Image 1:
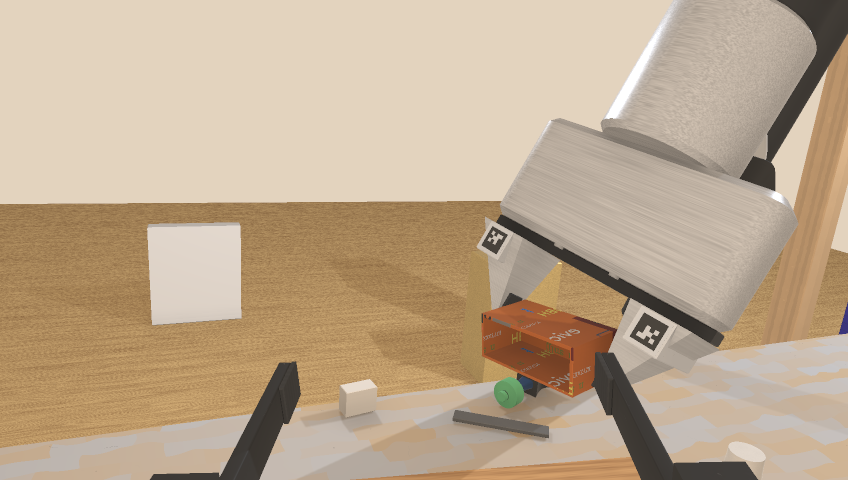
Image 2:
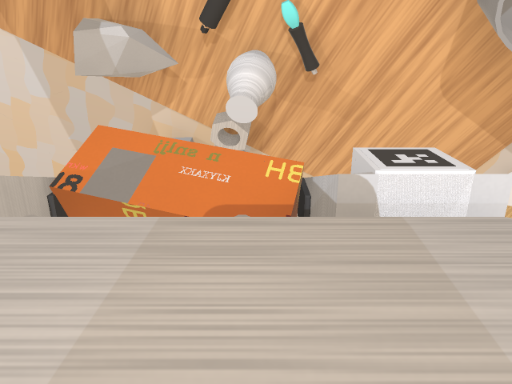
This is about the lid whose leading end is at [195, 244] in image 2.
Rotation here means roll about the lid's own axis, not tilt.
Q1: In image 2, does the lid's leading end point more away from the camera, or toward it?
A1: Away

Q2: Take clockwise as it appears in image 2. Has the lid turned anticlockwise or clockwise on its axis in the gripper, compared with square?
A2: Clockwise

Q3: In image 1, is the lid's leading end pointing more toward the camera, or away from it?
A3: Toward

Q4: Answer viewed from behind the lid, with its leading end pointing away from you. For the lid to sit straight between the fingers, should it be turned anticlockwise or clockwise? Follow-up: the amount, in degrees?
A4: Anticlockwise, 15°
